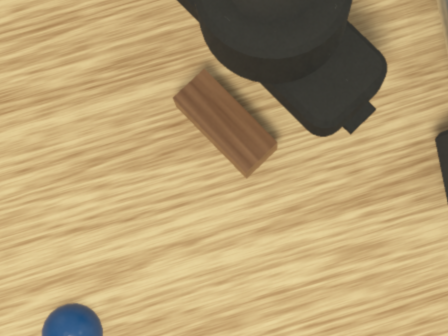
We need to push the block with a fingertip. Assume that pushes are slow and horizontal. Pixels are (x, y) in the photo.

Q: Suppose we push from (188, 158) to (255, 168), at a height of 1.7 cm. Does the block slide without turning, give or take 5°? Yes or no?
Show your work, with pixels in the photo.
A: In the photo, it goes mostly right.
The center of mass is at (225, 124).
The push's line passes below the center of mass.
Pushing right, below the center of mass, turns it counterclockwise.
Answer: No
